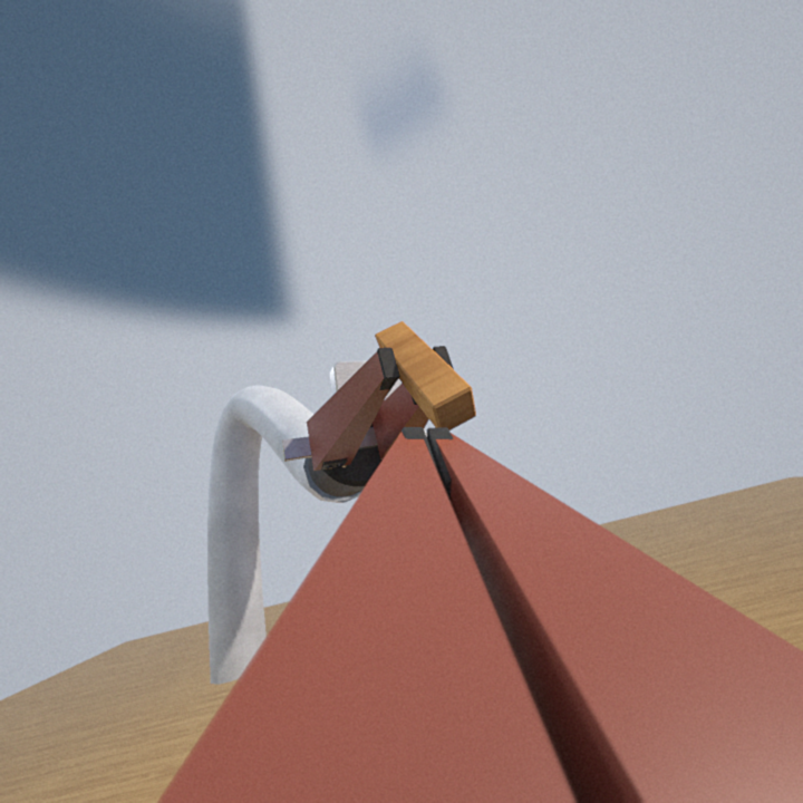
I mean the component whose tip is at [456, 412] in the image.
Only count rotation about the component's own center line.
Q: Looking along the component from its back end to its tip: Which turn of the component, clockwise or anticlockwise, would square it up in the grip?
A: Anticlockwise
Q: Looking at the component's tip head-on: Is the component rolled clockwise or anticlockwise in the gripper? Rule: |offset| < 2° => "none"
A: Anticlockwise
